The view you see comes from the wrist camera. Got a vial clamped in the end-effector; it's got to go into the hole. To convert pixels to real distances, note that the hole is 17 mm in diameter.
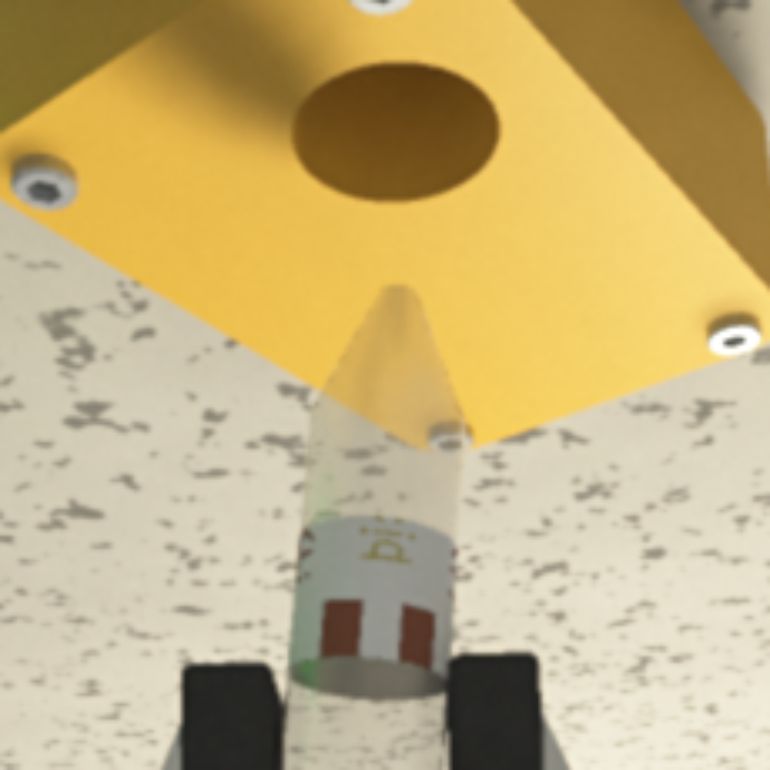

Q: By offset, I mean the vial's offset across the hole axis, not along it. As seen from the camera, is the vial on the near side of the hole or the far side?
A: far
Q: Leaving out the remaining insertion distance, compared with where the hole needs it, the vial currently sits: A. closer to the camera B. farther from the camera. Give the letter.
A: B
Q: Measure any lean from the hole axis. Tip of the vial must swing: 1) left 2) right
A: 1
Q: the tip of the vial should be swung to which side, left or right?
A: left
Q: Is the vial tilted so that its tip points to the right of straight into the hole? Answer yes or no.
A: yes
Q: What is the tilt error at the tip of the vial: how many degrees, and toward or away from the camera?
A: 2° toward the camera
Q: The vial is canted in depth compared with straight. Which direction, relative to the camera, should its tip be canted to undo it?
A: Away from the camera
